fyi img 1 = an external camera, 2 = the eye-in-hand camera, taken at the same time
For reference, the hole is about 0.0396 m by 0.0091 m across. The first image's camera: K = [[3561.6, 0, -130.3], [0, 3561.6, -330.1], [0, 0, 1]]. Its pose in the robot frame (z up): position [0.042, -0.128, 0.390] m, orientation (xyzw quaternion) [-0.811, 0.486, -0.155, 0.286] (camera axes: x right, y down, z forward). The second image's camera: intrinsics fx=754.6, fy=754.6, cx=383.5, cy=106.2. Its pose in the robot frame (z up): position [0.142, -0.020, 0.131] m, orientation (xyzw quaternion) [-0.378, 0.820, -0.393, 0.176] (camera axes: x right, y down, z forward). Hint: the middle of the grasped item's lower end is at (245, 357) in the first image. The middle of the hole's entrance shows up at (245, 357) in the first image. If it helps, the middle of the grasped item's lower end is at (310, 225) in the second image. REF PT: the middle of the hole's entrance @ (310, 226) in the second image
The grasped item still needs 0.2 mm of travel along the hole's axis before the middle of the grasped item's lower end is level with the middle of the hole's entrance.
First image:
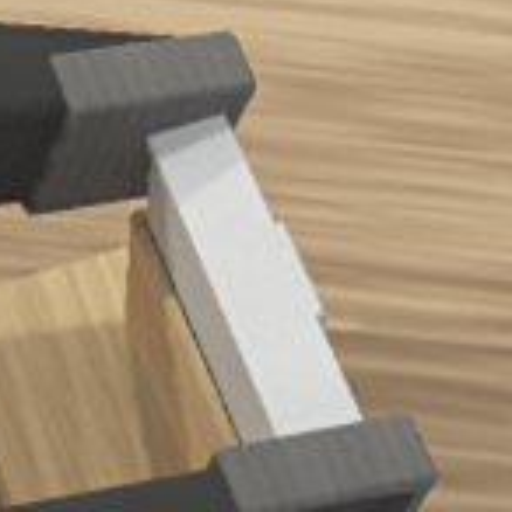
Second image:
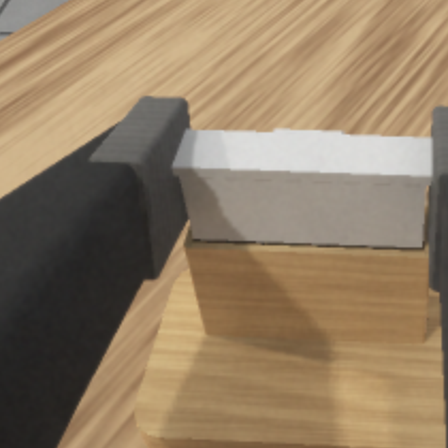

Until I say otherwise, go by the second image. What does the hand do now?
It's lined up and straight, so guide it straight in.

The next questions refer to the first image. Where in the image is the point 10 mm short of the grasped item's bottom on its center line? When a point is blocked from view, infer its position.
(250, 314)

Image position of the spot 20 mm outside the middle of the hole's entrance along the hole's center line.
(256, 270)

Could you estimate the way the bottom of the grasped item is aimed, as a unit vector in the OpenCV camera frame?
[0.03, 0.61, 0.79]

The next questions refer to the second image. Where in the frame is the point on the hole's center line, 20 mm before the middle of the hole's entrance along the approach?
(303, 140)

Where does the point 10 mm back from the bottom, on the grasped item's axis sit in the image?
(307, 185)

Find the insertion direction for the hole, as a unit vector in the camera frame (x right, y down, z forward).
[-0.01, 0.78, 0.63]

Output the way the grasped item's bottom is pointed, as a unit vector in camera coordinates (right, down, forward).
[-0.01, 0.78, 0.63]

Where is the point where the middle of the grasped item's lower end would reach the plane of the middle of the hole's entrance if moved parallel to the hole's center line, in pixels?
(310, 226)

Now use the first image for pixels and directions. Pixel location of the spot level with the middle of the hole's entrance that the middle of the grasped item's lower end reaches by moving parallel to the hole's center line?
(245, 357)
